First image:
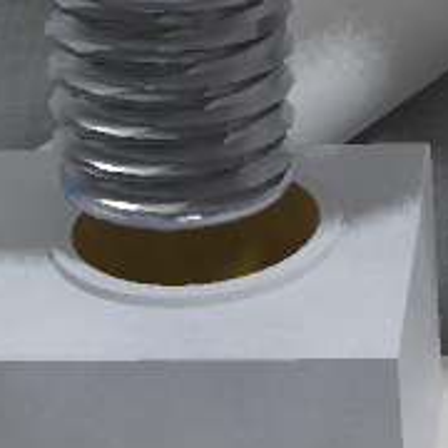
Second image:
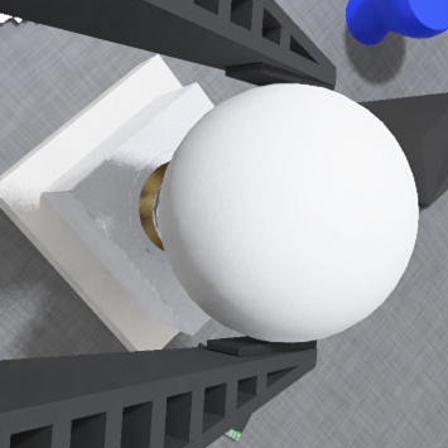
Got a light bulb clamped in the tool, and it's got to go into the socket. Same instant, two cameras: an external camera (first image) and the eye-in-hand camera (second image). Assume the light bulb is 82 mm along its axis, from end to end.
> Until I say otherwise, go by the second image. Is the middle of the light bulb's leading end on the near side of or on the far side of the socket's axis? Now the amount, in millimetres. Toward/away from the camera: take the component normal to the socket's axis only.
Far side, 1.1 mm
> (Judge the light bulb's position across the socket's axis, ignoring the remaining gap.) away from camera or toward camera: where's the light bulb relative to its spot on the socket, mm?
away from camera, 1.1 mm
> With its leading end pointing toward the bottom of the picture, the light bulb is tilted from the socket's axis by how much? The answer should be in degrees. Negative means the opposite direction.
0
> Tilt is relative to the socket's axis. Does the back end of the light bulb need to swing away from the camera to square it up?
Yes
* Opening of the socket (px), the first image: (195, 223)
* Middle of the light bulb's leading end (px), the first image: (175, 182)
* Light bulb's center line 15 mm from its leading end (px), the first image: (170, 48)
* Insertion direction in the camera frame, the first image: [0.08, 0.81, 0.59]
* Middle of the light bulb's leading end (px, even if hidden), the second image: (196, 212)
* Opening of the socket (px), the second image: (185, 207)
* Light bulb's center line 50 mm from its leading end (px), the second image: (273, 213)
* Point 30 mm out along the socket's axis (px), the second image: (233, 208)
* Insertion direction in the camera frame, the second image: [-0.46, -0.03, 0.89]
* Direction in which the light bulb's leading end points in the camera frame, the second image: [-0.38, -0.03, 0.92]
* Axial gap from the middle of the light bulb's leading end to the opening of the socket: 5.0 mm
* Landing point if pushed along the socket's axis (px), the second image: (189, 212)
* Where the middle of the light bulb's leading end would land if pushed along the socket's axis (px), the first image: (180, 224)
